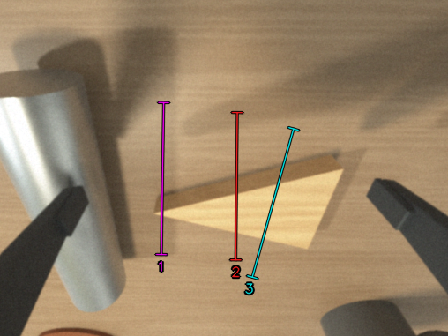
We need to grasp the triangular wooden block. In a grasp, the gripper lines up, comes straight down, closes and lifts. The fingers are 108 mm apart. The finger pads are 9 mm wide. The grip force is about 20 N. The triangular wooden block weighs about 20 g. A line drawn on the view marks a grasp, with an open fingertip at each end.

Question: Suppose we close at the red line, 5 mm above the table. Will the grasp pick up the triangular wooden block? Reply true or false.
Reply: true
